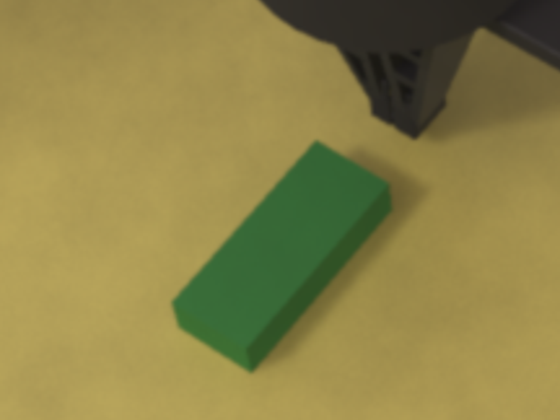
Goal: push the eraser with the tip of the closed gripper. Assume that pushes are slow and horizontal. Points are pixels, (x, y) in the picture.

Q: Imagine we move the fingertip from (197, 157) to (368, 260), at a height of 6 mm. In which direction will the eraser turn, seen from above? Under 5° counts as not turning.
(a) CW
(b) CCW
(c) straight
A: a
